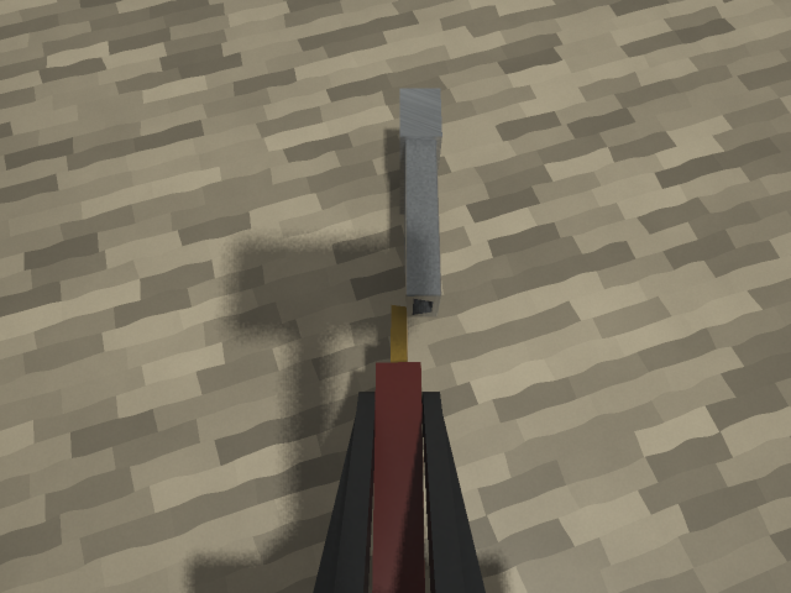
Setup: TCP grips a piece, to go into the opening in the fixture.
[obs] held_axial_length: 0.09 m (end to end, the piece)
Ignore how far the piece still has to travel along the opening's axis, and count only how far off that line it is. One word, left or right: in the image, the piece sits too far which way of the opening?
left
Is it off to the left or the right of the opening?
left
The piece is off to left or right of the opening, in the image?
Left
